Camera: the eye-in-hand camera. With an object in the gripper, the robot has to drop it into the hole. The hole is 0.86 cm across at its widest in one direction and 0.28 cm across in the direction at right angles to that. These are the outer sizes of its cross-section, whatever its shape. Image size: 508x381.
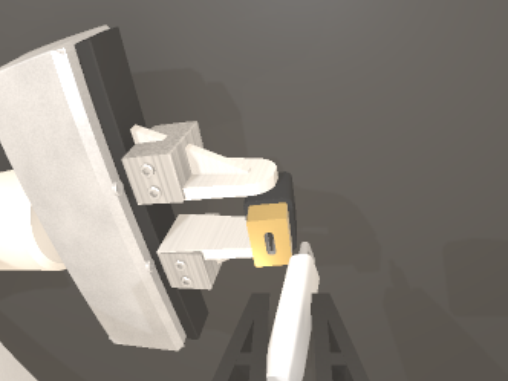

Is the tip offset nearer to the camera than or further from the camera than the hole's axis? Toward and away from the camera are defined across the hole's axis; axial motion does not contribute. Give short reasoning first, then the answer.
Tip at [308, 252], hole at [270, 243]
Gap along the axis ≈ 1.7 mm
Pushed straight in, it lands at [308, 248]
Its miss has a component of 4.4 px further from the camera
Scale that way ≈ 2.65 px/mm
Offset = 4.4 / 2.65 = 1.7 mm
So: further

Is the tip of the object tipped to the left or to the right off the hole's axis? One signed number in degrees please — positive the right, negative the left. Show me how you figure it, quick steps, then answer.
Tip at [308, 252]
30 mm back along its center line: [291, 333]
If it were straight, that would be at [312, 334]
The difference has a component of 20.3 px to the left
At about 4.19 px/mm, that's 20.3 / 4.19 = 4.8 mm
Its tail end leans asin(4.8 / 30) = 9° that way, so its tip points to the right
So: 9

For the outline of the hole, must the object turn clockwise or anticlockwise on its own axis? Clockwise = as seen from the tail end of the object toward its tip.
clockwise

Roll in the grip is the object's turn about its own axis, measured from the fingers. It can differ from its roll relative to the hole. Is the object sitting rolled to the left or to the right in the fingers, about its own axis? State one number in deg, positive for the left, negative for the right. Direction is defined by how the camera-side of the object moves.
18
